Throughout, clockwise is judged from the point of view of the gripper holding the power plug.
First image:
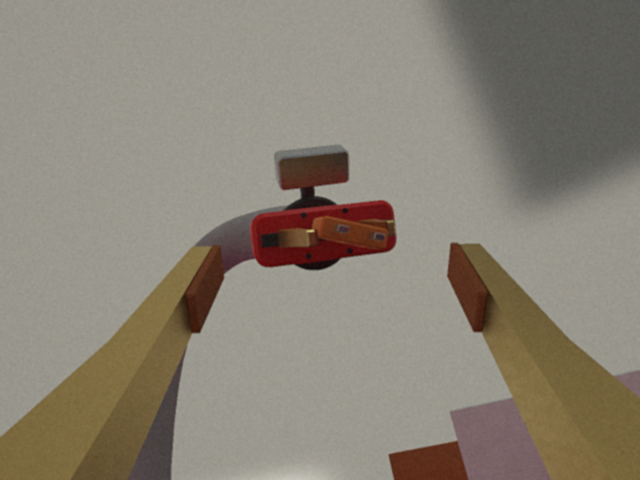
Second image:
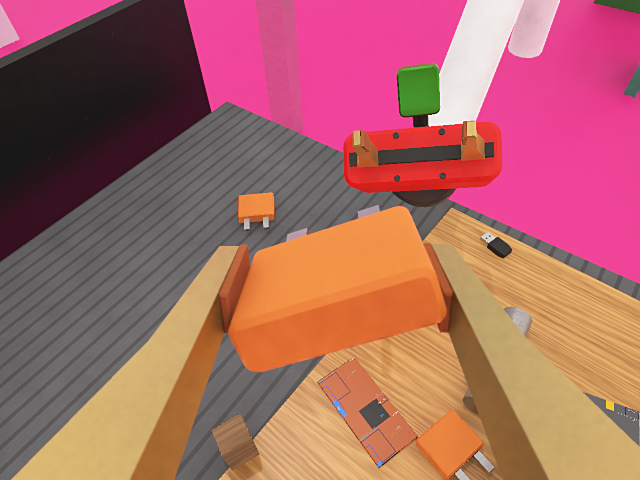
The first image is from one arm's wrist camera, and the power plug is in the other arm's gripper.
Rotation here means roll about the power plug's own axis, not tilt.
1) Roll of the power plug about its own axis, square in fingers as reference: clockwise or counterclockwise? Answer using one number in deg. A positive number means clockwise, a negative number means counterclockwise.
-19
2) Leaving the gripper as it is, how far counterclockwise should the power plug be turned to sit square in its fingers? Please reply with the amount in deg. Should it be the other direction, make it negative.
-19
